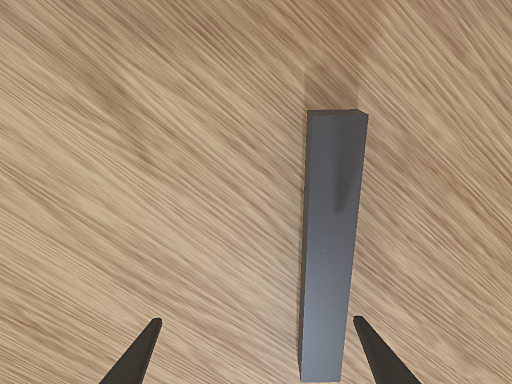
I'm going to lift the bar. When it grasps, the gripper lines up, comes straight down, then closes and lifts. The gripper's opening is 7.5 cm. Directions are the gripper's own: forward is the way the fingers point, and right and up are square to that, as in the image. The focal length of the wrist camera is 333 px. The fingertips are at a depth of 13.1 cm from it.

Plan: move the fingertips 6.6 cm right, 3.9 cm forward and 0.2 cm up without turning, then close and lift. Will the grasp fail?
Yes.

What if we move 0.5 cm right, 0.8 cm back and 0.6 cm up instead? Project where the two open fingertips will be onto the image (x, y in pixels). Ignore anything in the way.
[168, 323] and [375, 321]

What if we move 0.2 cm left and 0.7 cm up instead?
[155, 306] and [350, 304]
